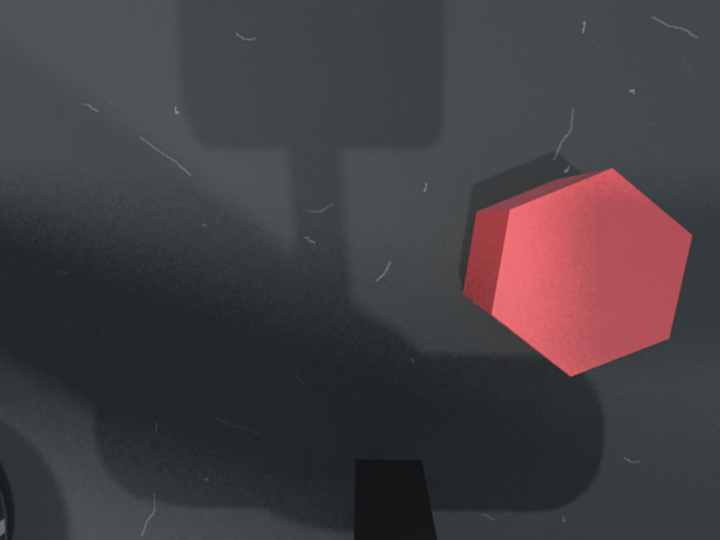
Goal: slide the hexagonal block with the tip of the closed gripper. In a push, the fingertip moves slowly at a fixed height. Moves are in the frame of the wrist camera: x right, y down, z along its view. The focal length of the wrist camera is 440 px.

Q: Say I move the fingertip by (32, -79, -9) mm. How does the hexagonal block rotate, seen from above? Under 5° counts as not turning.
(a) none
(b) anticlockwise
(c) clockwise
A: c

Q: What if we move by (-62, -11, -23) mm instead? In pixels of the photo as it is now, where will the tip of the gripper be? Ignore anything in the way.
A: (144, 475)
